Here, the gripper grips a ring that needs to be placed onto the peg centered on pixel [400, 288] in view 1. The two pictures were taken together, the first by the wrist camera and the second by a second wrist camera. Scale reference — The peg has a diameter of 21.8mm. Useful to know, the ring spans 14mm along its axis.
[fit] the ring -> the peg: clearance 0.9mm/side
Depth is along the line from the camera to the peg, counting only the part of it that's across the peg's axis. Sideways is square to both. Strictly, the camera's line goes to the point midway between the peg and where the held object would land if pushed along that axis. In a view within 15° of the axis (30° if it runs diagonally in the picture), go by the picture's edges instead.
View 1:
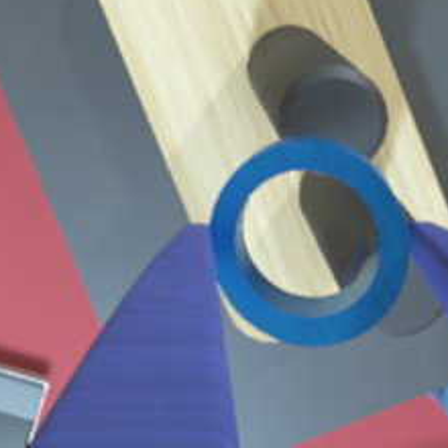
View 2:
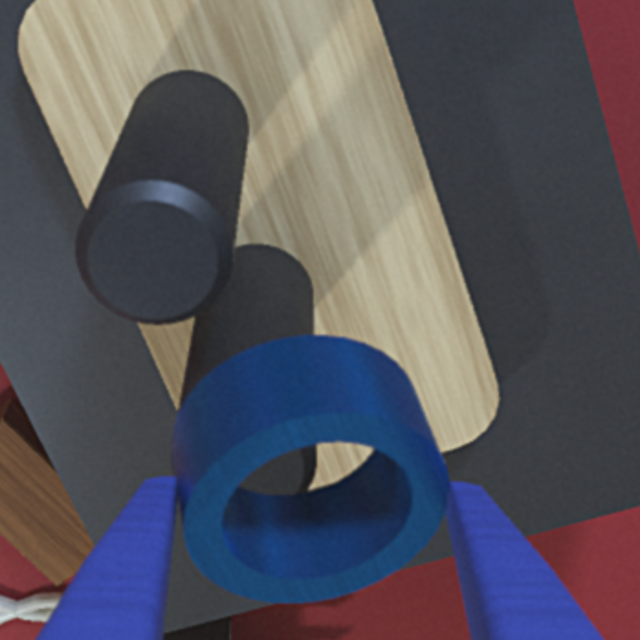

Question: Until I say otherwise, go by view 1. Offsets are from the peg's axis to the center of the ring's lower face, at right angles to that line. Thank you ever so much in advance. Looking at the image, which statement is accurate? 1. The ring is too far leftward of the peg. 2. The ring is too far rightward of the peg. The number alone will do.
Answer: 1
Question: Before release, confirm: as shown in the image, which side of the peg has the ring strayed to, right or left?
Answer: Left
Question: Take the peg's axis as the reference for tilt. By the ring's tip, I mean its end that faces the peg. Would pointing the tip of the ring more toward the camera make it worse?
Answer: No
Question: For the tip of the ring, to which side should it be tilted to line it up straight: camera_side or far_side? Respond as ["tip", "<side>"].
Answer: ["tip", "camera_side"]
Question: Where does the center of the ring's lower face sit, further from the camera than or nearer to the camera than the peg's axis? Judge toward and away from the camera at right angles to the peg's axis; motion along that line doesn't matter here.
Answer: Nearer
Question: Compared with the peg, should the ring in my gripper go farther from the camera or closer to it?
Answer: It should go farther from the camera.
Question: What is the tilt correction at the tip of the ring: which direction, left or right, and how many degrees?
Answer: Left, 5°
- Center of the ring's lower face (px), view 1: x=309, y=228
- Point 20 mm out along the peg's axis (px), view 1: x=431, y=337
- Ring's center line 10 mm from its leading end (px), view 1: x=307, y=238
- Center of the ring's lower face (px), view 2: x=296, y=431
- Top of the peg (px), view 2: x=152, y=261
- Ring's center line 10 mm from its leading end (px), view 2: x=311, y=488
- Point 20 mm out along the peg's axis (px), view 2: x=132, y=332
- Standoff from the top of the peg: 14 mm
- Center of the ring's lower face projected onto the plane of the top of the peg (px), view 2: x=296, y=377
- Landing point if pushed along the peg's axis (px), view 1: x=297, y=203
